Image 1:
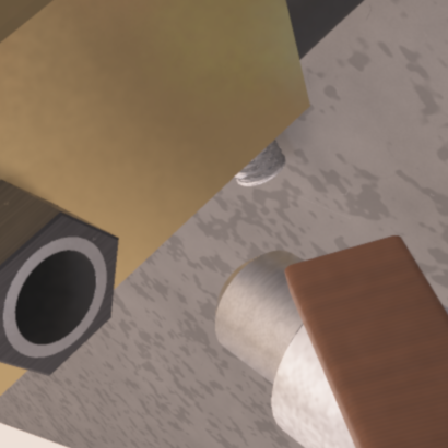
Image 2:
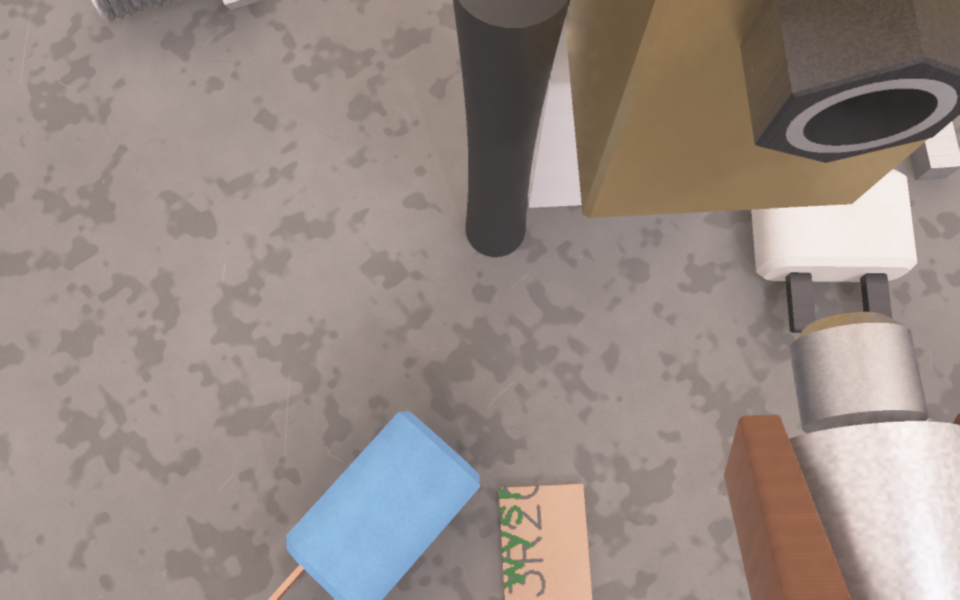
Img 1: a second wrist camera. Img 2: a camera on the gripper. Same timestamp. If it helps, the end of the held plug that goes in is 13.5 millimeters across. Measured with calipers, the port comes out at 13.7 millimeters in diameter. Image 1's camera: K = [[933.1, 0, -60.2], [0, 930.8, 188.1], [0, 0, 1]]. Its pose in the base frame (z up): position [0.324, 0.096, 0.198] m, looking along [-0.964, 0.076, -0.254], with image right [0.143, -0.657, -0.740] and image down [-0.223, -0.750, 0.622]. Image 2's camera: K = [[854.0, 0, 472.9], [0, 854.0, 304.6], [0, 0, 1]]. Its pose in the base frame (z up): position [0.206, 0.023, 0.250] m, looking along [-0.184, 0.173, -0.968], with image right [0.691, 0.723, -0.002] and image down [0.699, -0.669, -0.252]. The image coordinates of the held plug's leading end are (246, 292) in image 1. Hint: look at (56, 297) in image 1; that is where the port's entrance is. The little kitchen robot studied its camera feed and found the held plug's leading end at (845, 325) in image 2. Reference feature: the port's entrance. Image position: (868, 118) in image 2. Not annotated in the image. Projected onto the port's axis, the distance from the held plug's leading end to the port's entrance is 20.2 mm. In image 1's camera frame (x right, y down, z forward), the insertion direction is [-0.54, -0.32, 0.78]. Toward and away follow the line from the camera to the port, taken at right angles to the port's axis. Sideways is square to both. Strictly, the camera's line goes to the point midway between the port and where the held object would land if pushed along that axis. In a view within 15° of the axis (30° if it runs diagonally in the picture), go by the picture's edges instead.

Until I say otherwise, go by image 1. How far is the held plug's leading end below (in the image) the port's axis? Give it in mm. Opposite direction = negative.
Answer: -12.4

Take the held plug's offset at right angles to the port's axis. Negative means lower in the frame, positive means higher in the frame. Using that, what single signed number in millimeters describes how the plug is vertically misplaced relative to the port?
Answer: +12.4 mm

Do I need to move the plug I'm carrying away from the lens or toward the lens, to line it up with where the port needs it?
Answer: I need to move it toward the lens.

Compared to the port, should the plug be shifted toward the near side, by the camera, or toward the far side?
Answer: Toward the near side, 5.9 mm.

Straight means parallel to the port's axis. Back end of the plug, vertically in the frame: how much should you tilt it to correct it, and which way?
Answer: 6°, up

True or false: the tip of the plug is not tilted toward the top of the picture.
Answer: False

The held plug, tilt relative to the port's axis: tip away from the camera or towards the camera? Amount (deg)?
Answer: away, 1°

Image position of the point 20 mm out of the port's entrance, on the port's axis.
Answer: (166, 369)

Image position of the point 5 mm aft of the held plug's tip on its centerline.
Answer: (278, 314)

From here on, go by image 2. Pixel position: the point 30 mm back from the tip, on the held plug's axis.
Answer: (894, 588)

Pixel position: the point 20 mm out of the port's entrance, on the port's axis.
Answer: (901, 293)

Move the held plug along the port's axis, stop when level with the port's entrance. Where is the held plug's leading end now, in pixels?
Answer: (819, 169)

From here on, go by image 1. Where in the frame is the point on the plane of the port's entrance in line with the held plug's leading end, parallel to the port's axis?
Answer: (128, 232)
